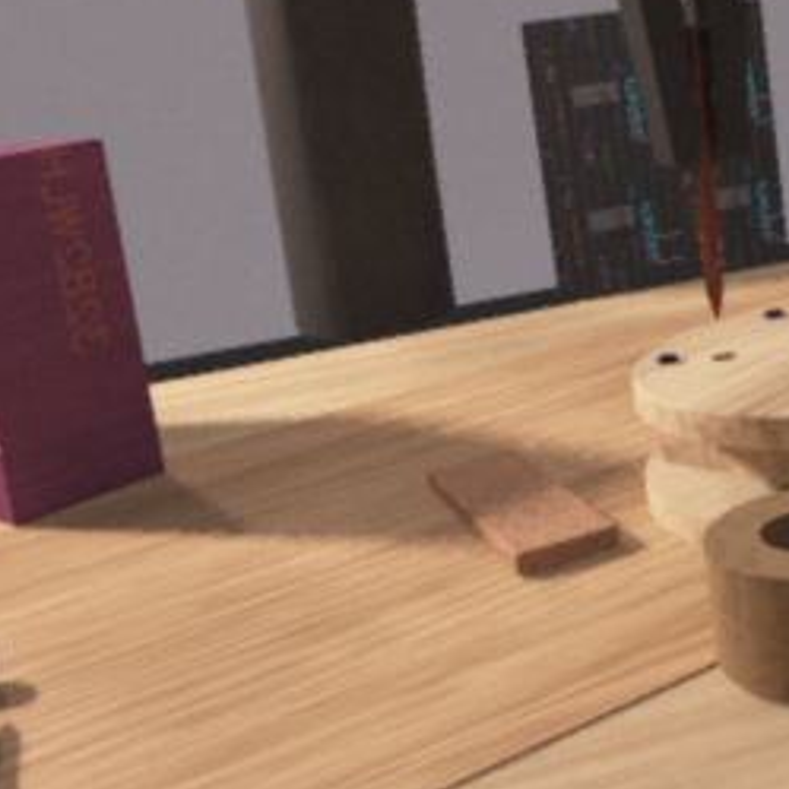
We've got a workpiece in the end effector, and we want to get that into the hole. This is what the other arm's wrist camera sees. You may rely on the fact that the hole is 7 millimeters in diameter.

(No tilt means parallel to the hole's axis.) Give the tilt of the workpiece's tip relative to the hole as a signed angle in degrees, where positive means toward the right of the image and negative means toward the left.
-2°
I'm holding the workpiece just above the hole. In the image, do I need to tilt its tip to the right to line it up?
Yes
